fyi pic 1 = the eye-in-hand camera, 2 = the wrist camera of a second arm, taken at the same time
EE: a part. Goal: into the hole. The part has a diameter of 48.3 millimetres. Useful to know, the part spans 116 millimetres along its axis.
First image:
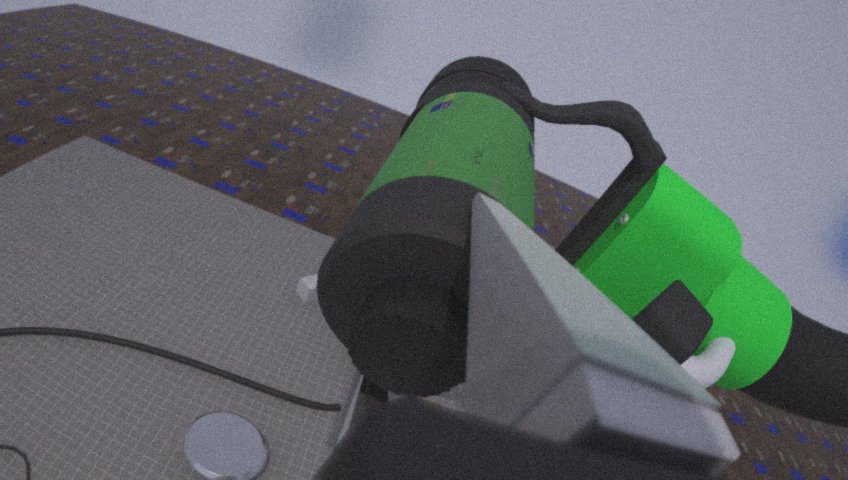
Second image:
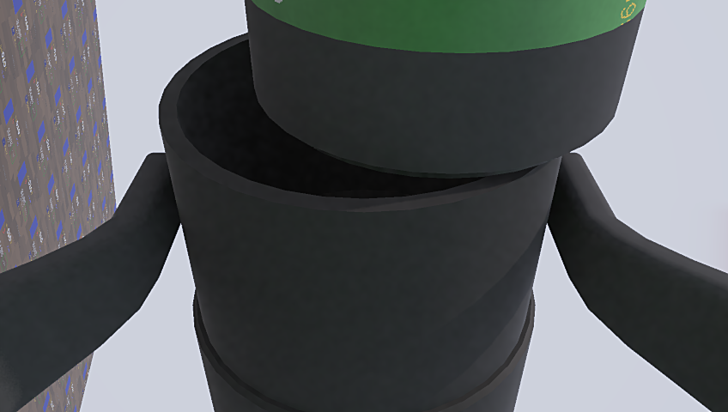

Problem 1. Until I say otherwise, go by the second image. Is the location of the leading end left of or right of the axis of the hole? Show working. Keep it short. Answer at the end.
Leading end at [432, 86], hole at [363, 89]
Gap along the axis ≈ 0.2 mm
Pushed straight in, it lands at [432, 87]
Its miss has a component of 68.0 px right
Scale that way ≈ 7.26 px/mm
Offset = 68.0 / 7.26 = 9.4 mm
So: right

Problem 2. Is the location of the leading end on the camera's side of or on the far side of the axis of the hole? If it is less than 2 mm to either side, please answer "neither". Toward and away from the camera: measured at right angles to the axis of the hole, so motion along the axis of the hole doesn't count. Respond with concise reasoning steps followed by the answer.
The second image: leading end at [432, 86], hole at [363, 89]
The first image: leading end at [473, 139], hole at [463, 157]
Let g be the gap along the axis, d the offset away from the second image's camera, and s the offset to the right in the second image
s ≈ 9.4 mm
In the second image it looks 0.4 mm out along the axis: 0.89 g + 0.46 d - 0.03 s = 0.4
In the first image it looks 1.7 mm across the axis (right is positive): -0.96 d + 0.29 s = 1.7
Solving: g = 0.2 mm, d = 1.1 mm
So: neither
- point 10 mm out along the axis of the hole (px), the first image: [459, 167]
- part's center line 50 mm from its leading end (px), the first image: [455, 198]
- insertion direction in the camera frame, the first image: [0.20, -0.55, 0.81]
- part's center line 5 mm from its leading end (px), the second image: [434, 52]
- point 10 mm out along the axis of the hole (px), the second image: [363, 18]
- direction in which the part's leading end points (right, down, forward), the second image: [0.00, 0.79, 0.61]
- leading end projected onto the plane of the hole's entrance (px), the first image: [473, 139]
